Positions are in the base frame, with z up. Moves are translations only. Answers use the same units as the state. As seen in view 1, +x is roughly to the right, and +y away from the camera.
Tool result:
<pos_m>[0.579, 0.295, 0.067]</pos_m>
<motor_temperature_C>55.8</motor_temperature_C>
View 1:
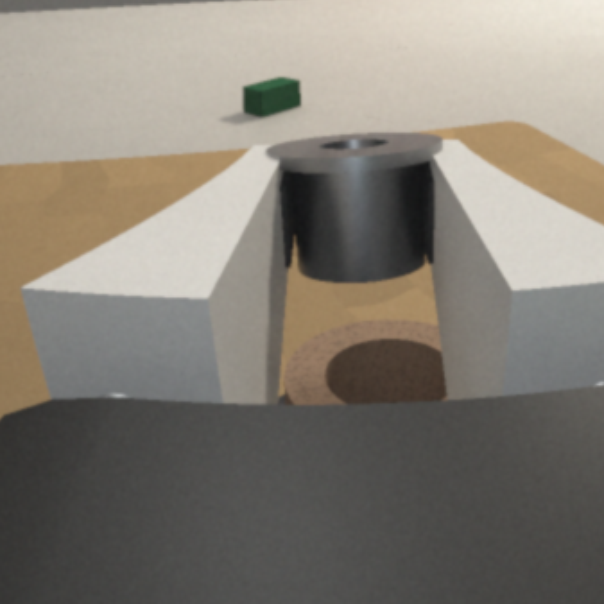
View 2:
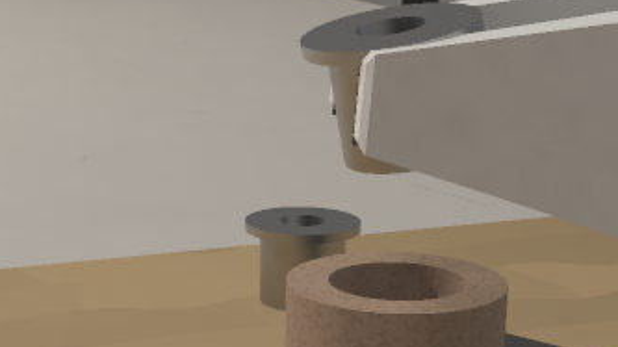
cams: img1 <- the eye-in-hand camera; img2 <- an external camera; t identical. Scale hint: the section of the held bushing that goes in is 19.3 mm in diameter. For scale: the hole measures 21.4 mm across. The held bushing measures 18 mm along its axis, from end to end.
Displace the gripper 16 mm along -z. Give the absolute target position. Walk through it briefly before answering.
Now at [0.579, 0.295, 0.067]
Move by [0.000, 0.000, -0.016]
x: 0.579 + 0.000 = 0.579
y: 0.295 + 0.000 = 0.295
z: 0.067 - 0.016 = 0.051
Answer: [0.579, 0.295, 0.051]
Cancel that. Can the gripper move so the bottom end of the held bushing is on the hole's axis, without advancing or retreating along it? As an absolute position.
[0.584, 0.295, 0.067]
